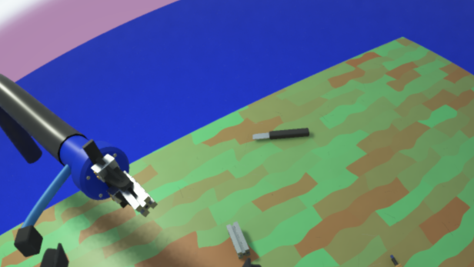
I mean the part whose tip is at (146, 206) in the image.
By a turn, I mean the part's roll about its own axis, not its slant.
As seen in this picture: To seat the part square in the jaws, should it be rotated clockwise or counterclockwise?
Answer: clockwise

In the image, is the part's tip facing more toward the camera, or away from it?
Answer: toward
